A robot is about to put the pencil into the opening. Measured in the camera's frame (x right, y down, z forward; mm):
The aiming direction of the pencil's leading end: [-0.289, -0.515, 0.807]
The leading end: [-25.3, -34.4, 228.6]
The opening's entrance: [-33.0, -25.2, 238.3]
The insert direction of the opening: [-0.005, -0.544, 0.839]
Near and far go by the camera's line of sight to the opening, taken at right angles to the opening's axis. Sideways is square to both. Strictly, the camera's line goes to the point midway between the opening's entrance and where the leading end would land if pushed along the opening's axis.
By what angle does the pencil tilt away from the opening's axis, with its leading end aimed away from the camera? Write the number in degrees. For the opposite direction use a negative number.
4.9
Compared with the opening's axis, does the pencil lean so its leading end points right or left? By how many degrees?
left, 15.8°
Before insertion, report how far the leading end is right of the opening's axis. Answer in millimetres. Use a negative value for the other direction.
4
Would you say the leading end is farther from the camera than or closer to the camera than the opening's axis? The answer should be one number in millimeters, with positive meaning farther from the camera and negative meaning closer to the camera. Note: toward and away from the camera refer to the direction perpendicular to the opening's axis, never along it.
-15
